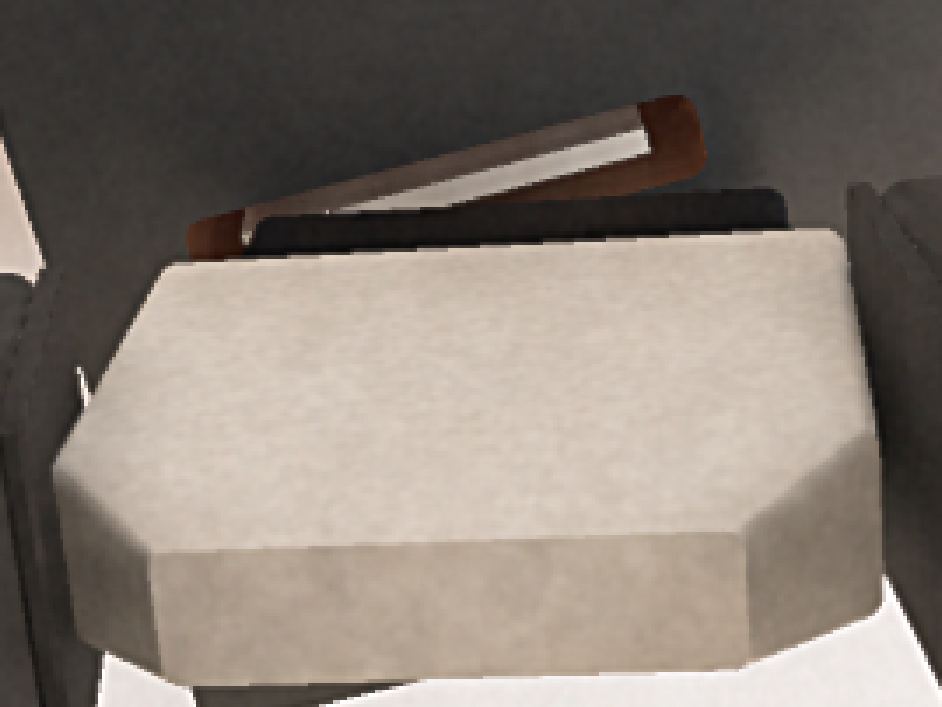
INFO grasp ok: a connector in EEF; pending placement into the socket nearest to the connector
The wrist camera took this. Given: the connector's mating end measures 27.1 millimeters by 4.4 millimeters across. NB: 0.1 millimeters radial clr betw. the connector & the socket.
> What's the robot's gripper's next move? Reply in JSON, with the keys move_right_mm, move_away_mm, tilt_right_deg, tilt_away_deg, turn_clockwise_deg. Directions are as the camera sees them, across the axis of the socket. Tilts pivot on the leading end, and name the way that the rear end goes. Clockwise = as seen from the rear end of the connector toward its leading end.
{"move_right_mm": -3.5, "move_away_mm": -1.7, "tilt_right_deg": 6, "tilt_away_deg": 0, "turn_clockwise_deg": -10}

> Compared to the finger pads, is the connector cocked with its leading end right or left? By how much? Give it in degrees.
right, 8.4 deg

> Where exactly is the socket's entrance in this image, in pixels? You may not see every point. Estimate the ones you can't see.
(444, 198)

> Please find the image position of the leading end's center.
(518, 240)

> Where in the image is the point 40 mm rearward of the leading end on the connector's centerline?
(447, 603)

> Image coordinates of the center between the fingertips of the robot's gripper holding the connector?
(469, 395)

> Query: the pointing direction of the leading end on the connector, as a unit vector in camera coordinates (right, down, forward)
[0.12, -0.35, 0.93]

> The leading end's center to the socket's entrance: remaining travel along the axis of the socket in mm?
3.0 mm

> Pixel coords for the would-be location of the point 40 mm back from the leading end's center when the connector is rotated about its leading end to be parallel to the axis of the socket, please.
(568, 599)
